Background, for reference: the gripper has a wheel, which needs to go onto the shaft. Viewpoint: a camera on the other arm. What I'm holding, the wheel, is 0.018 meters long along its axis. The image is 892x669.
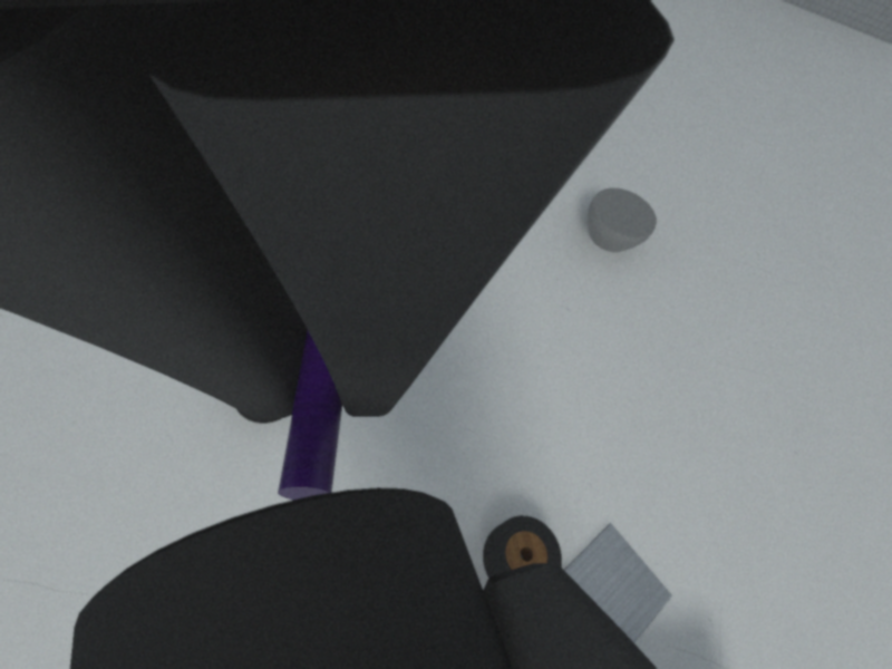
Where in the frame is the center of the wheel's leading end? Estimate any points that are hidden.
(291, 572)
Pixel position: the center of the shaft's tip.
(304, 494)
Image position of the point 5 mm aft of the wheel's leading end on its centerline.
(299, 622)
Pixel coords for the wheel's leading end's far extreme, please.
(292, 617)
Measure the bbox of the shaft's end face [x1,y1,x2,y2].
[277, 487, 331, 501]
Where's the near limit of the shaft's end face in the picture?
(306, 487)
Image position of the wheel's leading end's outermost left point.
(80, 631)
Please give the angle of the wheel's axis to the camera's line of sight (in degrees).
73°
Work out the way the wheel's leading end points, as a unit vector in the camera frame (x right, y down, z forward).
[-0.35, -0.73, 0.59]
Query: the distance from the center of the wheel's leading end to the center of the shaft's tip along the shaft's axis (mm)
8.8 mm
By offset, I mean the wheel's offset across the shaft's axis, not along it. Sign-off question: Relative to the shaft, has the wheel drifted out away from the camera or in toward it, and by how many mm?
In toward the camera, 2.1 mm
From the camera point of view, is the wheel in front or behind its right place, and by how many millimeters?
In front, 2.1 mm
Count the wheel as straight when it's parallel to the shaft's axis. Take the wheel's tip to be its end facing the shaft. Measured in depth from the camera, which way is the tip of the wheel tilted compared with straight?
Away from the camera
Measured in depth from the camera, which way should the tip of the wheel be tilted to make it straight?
Toward the camera
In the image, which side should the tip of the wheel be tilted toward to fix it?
Right
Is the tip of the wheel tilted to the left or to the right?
The tip is tilted to the left.
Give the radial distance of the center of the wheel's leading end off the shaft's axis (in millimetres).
2.1 mm
